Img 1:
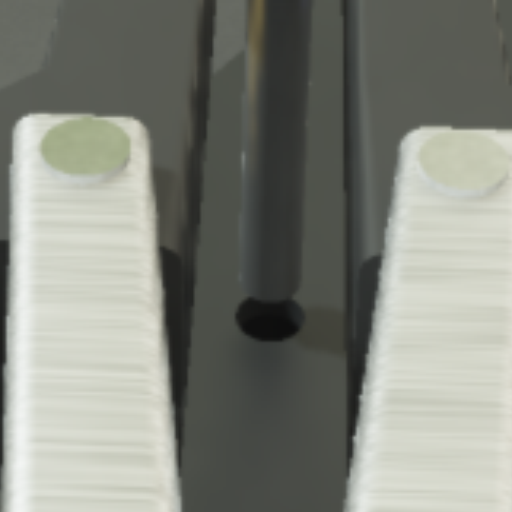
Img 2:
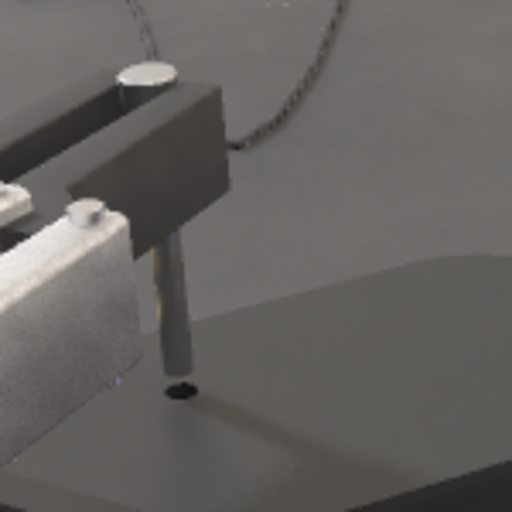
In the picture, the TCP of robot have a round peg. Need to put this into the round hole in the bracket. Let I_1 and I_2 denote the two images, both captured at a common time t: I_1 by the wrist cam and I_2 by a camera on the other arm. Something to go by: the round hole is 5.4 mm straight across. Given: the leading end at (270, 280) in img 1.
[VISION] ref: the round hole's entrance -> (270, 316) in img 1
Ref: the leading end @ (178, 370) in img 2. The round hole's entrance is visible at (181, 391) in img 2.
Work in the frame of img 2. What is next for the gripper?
It's lined up and straight, so push it straight in.
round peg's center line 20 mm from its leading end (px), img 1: (277, 69)
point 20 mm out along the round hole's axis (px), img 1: (277, 110)
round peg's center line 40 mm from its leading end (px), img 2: (153, 128)
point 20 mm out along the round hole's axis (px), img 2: (169, 274)
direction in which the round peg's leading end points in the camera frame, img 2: [0.09, 0.91, 0.40]
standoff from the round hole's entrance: 4 mm
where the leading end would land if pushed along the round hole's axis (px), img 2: (180, 391)
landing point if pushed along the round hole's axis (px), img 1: (268, 317)

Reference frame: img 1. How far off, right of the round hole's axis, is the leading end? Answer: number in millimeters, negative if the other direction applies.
0
